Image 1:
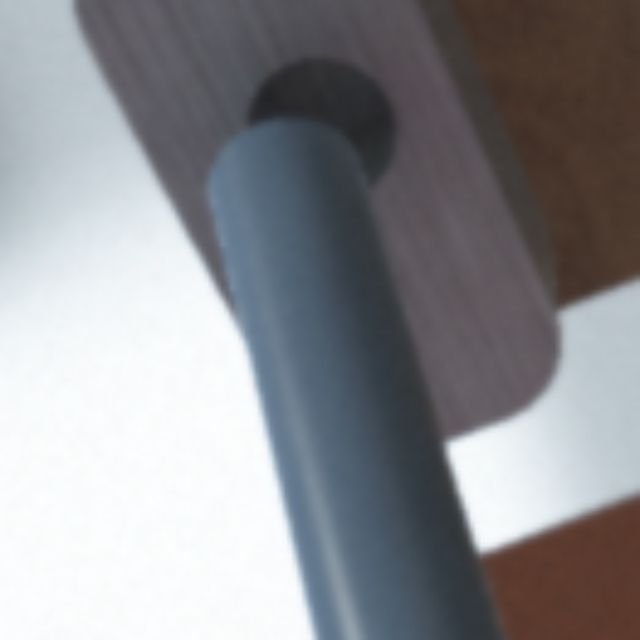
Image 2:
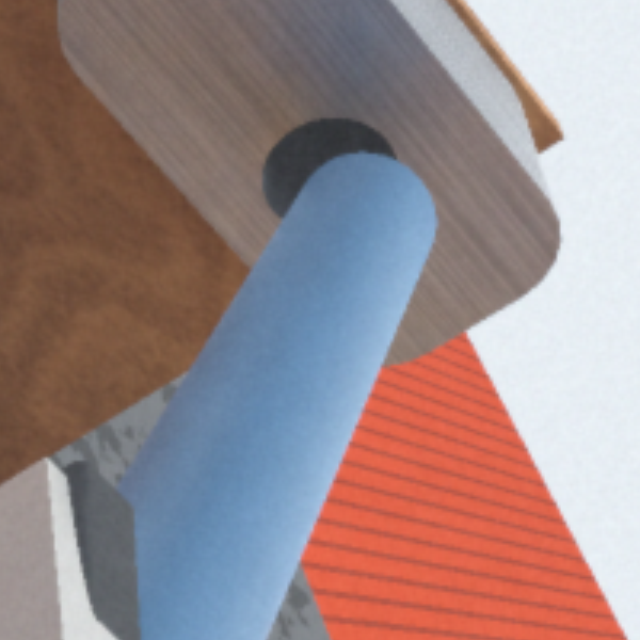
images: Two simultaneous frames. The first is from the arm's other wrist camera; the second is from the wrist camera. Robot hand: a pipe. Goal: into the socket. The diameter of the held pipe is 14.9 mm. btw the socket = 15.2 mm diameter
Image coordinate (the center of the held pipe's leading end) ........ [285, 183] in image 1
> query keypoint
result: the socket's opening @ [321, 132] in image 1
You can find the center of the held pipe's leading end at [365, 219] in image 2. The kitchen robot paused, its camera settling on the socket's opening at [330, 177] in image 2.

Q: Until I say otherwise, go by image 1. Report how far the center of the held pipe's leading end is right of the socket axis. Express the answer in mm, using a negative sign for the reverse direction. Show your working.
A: Tip at [285, 183], socket at [321, 132]
Gap along the axis ≈ 11.7 mm
Pushed straight in, it lands at [293, 143]
Its miss has a component of 26.4 px left
Scale that way ≈ 10.05 px/mm
Offset = 26.4 / 10.05 = 2.6 mm
So: -2.6
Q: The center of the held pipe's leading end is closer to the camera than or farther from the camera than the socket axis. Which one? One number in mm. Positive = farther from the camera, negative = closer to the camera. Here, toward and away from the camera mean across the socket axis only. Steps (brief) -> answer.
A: Image 1: tip at [285, 183], socket at [321, 132]
Image 2: tip at [365, 219], socket at [330, 177]
Let g be the gap along the axis, d the offset away from image 1's camera, and s the offset to the right in image 1
s ≈ -2.6 mm
In image 1 it looks 5.3 mm out along the axis: 0.32 g + 0.95 d + 0.02 s = 5.3
In image 2 it looks 5.1 mm out along the axis: 0.53 g - 0.84 d - 0.13 s = 5.1
Solving: g = 11.7 mm, d = 1.7 mm
So: 1.7
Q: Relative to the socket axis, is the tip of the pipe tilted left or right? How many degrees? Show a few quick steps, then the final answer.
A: Tip at [285, 183]
50 mm back along its center line: [384, 549]
If it were straight, that would be at [243, 407]
The difference has a component of 166.6 px right
At about 12.66 px/mm, that's 166.6 / 12.66 = 13.2 mm
Its tail end leans asin(13.2 / 50) = 15° that way, so its tip points left
So: left, 15 degrees
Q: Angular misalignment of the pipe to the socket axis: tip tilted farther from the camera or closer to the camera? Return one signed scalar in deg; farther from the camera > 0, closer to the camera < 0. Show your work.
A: Tip at [285, 183]
50 mm back along its center line: [384, 549]
If it were straight, that would be at [243, 407]
The difference has a component of 134.3 px farther from the camera
At about 11.14 px/mm, that's 134.3 / 11.14 = 12.1 mm
Its tail end leans asin(12.1 / 50) = 14° that way, so its tip points closer to the camera
So: -14
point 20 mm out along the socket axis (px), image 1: [310, 203]
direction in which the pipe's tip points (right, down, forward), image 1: [-0.22, -0.75, 0.63]
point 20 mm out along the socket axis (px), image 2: [348, 277]
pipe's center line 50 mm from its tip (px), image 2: [272, 399]
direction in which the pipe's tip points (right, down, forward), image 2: [0.29, -0.32, 0.90]
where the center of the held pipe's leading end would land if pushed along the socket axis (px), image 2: [354, 163]
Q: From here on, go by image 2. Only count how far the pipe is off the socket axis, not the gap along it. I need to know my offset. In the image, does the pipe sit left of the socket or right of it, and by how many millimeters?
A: Right of it, 2.9 mm
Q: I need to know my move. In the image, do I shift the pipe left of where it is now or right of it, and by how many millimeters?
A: Left of it, 2.9 mm
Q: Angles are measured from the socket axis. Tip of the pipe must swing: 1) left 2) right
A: 1
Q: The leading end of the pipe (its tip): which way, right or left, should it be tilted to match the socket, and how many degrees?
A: Left, 13°
